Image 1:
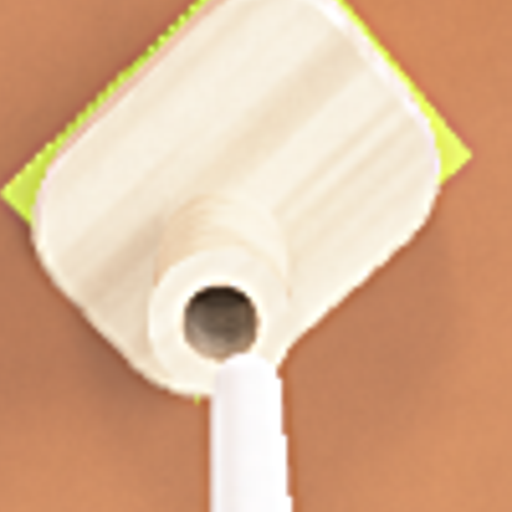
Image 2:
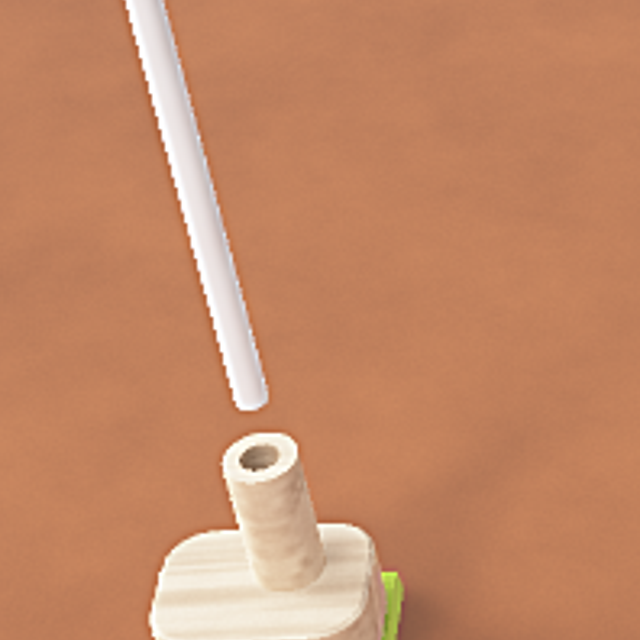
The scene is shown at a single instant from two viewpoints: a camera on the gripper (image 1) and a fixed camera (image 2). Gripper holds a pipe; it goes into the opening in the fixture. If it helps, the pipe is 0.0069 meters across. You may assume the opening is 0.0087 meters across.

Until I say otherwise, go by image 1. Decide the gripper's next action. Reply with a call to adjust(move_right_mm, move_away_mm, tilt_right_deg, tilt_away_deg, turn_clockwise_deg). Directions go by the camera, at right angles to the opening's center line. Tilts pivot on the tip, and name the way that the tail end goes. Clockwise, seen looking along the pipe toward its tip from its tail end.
adjust(-2.9, -3.5, -1, 0, 0)
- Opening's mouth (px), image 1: [220, 323]
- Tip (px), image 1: [246, 386]
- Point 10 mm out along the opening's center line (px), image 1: [219, 349]
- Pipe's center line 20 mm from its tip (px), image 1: [248, 449]
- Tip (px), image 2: [252, 399]
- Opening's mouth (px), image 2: [259, 457]
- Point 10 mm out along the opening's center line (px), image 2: [249, 419]
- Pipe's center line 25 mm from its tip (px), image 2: [226, 302]
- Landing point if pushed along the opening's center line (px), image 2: [264, 443]
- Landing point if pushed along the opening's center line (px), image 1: [246, 355]
